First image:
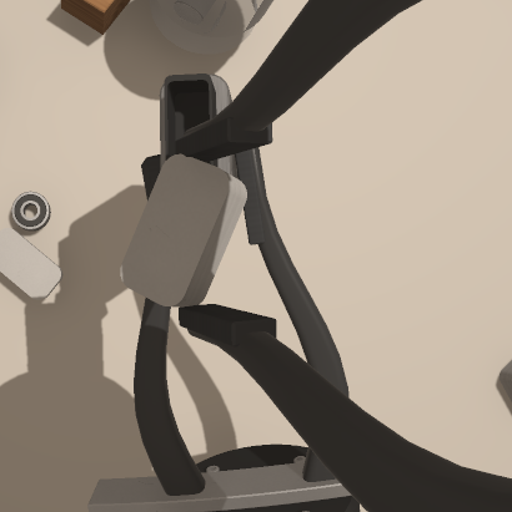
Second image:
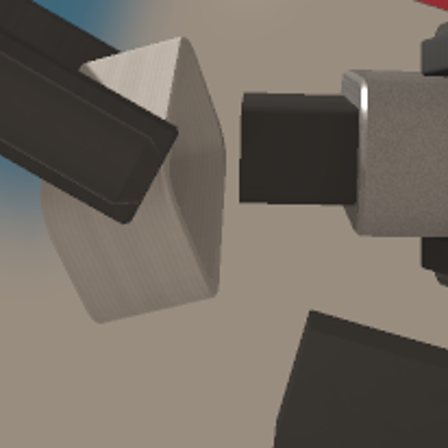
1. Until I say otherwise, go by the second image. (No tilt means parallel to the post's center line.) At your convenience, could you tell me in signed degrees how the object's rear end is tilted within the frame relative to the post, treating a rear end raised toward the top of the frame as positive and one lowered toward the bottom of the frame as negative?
-15°
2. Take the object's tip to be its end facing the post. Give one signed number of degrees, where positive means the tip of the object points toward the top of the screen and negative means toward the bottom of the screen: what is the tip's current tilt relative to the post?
15
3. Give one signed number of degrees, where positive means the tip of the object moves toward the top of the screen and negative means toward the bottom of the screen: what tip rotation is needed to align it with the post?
-15
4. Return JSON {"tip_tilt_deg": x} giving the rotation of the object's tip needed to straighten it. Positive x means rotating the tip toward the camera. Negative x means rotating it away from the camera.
{"tip_tilt_deg": -10}
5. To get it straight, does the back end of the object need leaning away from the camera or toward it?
Toward the camera
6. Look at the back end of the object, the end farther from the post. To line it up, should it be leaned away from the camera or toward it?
Toward it
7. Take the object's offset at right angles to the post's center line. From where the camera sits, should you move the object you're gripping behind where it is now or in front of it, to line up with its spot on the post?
Behind
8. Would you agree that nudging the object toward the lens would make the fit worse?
Yes
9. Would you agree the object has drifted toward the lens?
Yes
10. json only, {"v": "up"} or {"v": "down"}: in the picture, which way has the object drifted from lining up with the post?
{"v": "down"}
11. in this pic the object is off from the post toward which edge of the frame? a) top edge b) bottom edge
b
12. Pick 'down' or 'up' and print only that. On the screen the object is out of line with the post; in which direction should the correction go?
up
